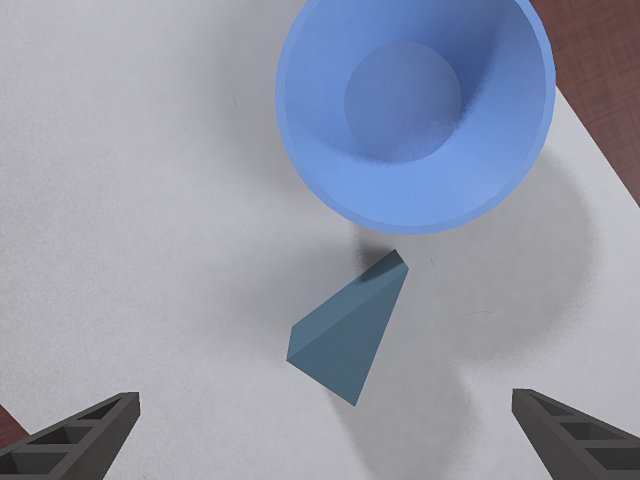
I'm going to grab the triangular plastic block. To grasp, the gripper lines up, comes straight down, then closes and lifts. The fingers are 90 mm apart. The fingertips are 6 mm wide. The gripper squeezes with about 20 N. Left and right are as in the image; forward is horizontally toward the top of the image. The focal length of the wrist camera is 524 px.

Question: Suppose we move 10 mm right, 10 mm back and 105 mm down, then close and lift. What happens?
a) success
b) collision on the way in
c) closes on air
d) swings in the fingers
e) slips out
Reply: a

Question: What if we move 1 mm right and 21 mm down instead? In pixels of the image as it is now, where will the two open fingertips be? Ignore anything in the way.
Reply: [169, 367] and [489, 364]
